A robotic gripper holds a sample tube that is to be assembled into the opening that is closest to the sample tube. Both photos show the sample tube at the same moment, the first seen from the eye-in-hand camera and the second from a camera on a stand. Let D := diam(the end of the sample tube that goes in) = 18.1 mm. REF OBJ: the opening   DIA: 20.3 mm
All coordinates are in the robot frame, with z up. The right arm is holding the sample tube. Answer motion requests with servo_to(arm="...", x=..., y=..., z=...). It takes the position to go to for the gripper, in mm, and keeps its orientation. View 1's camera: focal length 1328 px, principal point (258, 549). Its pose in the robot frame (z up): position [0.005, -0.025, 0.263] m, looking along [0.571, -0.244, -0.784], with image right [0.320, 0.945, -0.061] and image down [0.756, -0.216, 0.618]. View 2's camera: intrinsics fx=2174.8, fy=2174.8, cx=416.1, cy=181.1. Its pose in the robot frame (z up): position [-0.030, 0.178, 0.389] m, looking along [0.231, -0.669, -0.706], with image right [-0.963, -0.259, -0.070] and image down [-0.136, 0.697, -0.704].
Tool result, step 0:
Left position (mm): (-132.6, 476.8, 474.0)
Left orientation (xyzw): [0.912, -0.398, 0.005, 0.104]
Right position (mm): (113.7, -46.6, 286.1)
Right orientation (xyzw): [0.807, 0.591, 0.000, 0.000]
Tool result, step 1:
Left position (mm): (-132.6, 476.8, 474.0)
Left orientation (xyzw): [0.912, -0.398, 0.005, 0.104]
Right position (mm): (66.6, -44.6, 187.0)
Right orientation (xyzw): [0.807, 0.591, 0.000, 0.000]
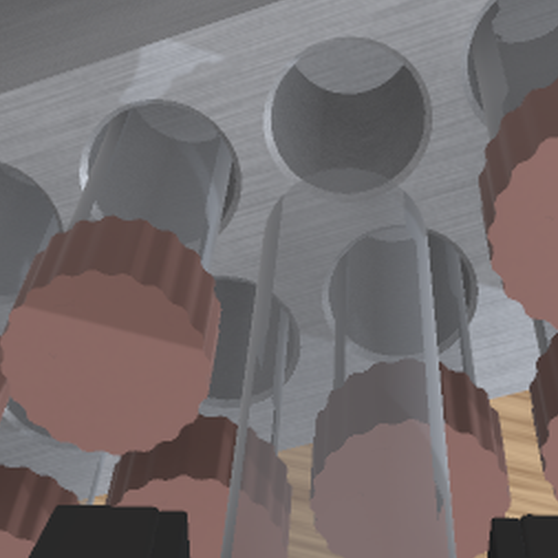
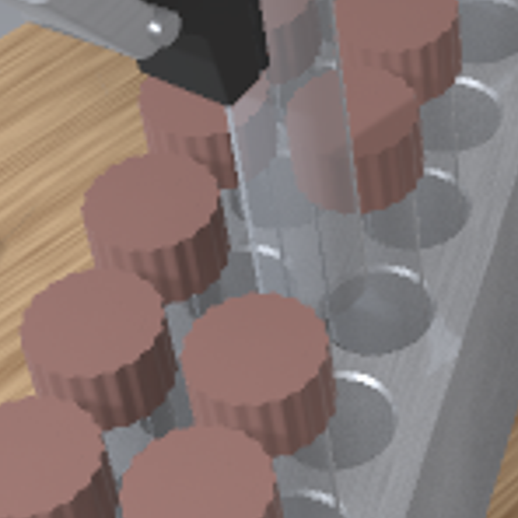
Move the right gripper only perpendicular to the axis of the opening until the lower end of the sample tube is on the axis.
servo_to(arm="right", x=66.3, y=-44.5, z=187.0)
